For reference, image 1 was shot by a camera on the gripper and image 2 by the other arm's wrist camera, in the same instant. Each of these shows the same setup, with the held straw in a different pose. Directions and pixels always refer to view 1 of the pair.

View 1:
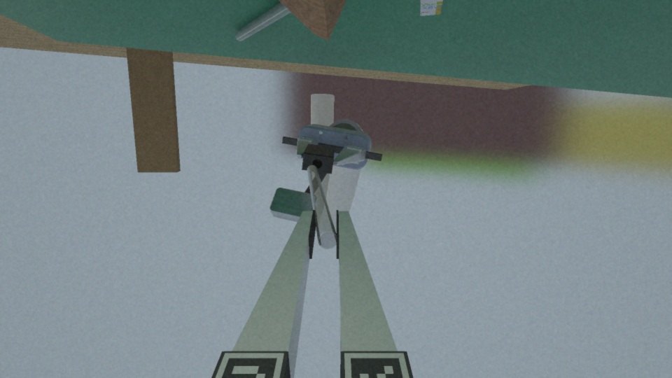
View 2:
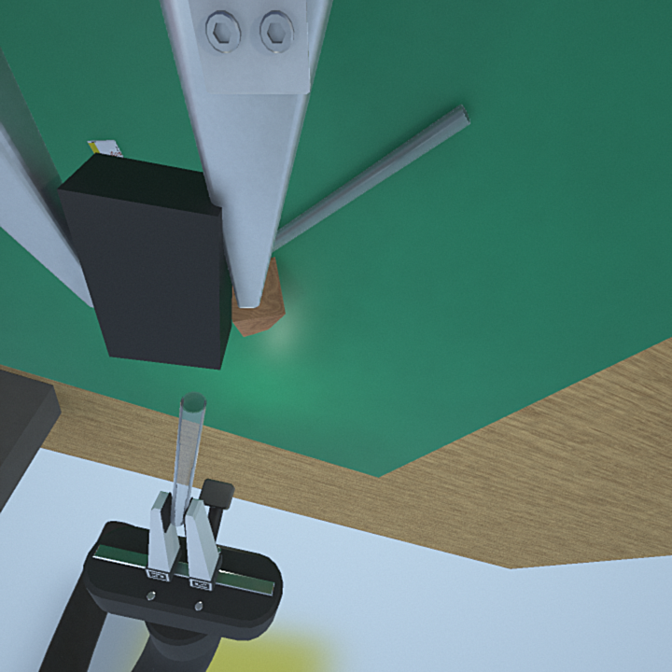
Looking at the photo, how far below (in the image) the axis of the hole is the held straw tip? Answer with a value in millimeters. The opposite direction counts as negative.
-3
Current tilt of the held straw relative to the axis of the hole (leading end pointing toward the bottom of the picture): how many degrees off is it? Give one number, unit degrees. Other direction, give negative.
+1
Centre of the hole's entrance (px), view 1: [317, 163]
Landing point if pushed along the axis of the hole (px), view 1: [314, 161]
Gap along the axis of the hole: 34 mm

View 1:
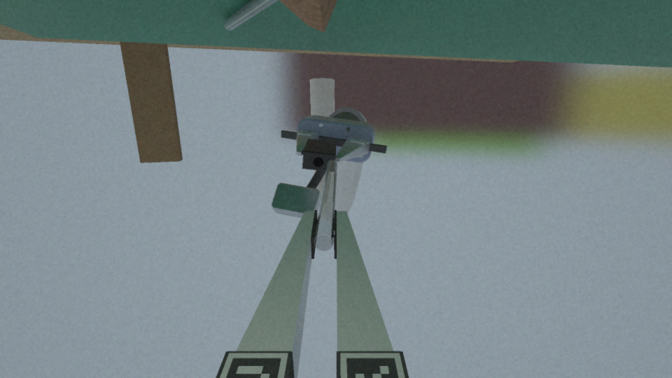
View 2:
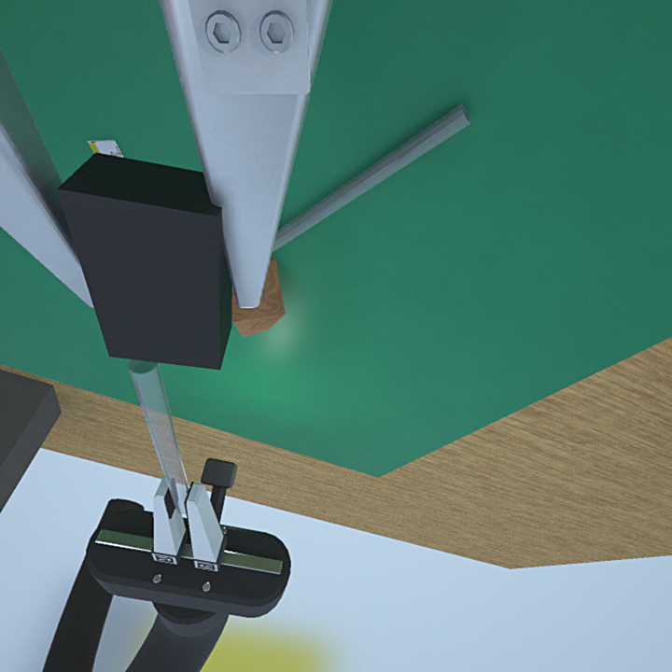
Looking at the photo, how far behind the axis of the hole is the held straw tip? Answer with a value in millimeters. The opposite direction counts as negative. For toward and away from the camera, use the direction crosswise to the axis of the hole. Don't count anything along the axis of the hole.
-4
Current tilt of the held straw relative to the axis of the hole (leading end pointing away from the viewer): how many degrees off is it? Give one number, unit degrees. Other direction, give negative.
+2
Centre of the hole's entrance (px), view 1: [318, 162]
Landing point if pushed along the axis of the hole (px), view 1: [332, 159]
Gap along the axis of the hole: 16 mm

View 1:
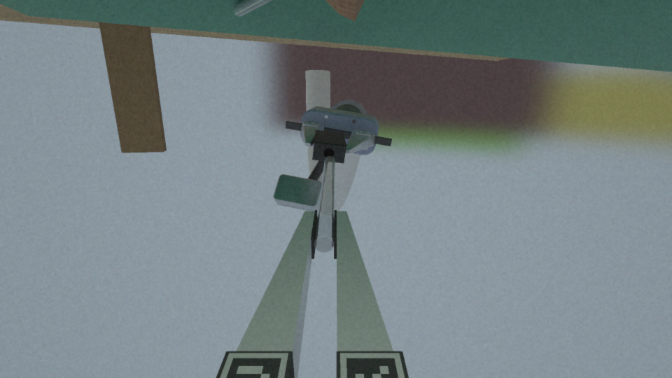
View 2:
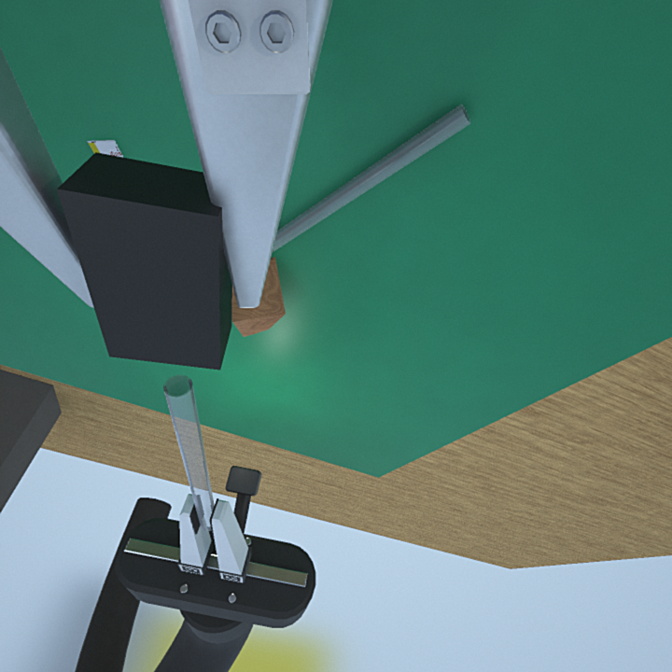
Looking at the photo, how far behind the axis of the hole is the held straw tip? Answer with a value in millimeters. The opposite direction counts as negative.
+1
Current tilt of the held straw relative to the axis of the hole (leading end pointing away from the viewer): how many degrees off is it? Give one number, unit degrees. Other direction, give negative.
+1
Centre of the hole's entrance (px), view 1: [328, 153]
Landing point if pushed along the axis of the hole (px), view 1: [329, 154]
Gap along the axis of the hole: 19 mm

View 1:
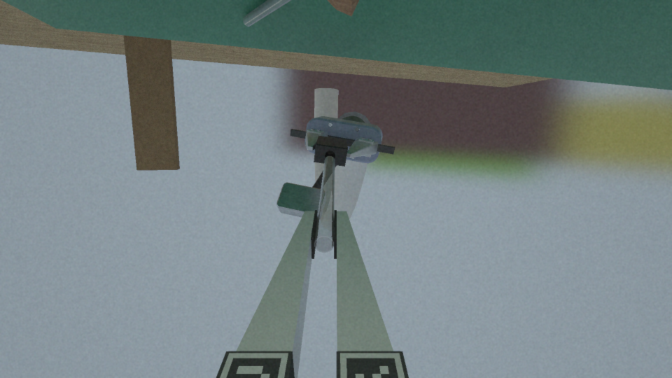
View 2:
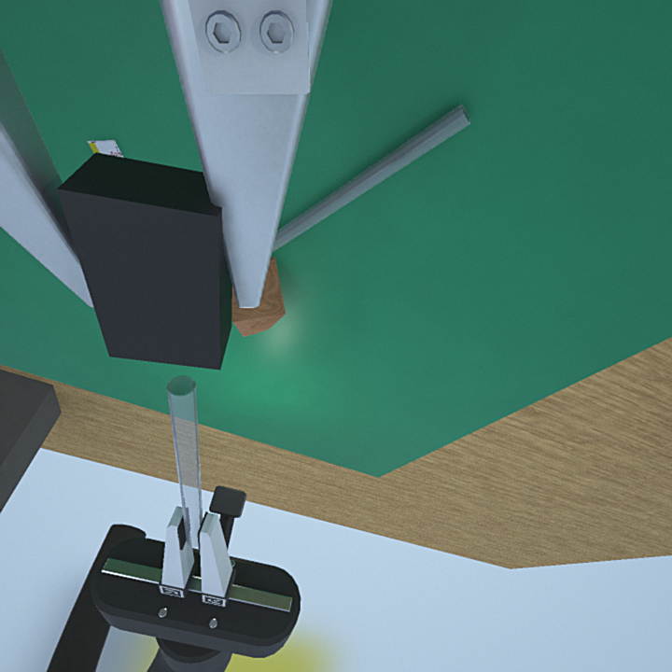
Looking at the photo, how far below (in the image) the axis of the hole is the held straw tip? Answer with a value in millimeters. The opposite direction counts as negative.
0
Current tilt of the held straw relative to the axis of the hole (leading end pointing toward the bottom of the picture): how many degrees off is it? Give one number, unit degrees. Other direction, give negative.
-3
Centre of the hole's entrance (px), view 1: [330, 155]
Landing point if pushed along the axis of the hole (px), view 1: [330, 155]
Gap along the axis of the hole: 21 mm

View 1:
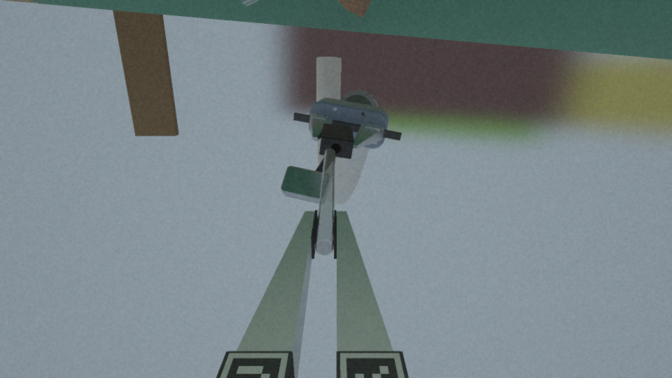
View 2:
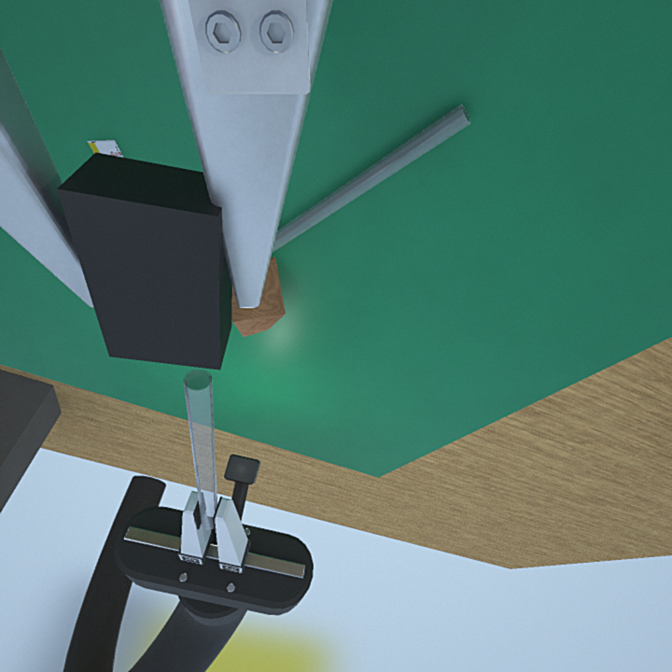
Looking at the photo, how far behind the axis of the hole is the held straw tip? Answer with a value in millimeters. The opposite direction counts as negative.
-1
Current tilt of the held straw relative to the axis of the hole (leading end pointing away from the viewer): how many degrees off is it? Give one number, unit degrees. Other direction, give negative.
0
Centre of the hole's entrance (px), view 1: [335, 148]
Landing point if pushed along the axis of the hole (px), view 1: [330, 146]
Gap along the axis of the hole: 18 mm
